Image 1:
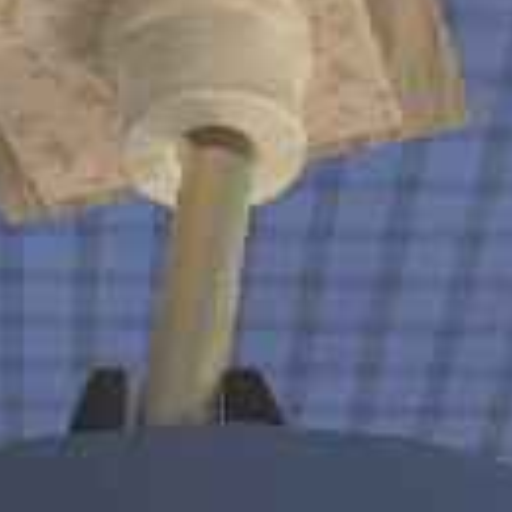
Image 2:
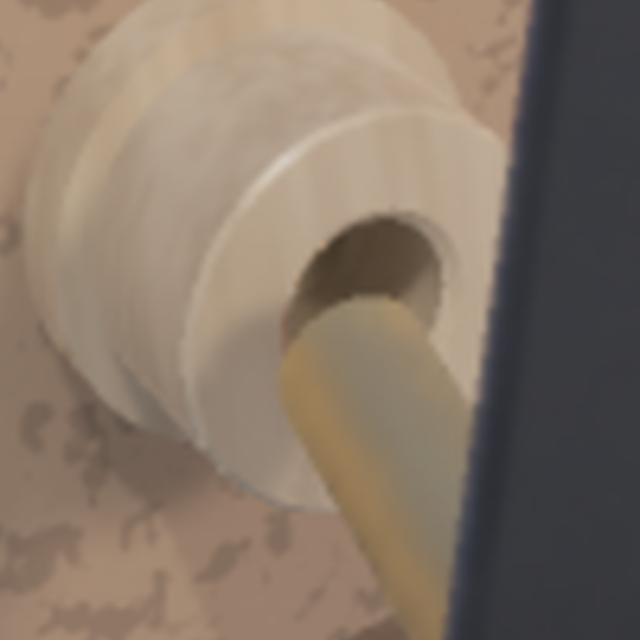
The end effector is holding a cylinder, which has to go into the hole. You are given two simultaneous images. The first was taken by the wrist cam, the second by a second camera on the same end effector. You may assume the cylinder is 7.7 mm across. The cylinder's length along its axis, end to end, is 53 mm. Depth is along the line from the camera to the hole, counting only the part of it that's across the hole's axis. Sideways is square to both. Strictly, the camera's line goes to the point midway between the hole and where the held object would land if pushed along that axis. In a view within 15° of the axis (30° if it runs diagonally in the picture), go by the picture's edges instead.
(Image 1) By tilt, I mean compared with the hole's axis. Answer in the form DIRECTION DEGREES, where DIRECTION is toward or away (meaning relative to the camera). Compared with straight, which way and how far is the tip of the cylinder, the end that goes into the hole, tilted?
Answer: away 4

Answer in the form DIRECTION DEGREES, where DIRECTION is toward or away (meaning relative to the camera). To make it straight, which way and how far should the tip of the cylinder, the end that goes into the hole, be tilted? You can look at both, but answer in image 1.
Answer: toward 4

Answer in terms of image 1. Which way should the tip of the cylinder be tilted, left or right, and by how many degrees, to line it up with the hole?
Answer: Left, 10 degrees

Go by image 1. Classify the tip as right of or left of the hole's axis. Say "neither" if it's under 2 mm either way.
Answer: neither

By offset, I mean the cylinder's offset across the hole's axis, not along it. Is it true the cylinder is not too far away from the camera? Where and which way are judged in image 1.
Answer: Yes

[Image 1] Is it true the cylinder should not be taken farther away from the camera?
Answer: No
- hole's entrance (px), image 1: [213, 156]
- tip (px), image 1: [217, 173]
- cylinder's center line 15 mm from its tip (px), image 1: [197, 296]
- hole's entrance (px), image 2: [373, 311]
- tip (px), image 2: [351, 366]
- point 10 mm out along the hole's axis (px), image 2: [470, 400]
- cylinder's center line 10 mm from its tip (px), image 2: [431, 502]
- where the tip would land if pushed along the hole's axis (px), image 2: [301, 317]
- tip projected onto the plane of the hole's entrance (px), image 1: [215, 131]
